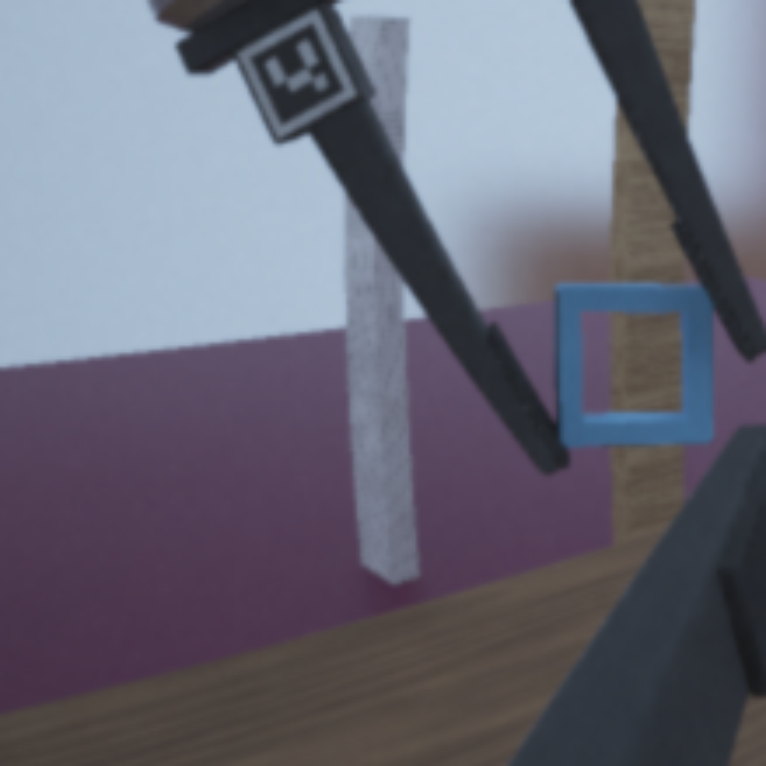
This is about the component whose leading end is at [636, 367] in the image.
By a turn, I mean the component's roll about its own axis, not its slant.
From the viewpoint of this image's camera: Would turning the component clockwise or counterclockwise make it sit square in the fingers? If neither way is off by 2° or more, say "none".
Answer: counterclockwise

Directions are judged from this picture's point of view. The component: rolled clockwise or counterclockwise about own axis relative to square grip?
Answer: clockwise

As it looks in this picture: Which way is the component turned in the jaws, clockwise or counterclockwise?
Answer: clockwise

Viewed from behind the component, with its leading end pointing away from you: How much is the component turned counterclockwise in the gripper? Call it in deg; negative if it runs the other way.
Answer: 29
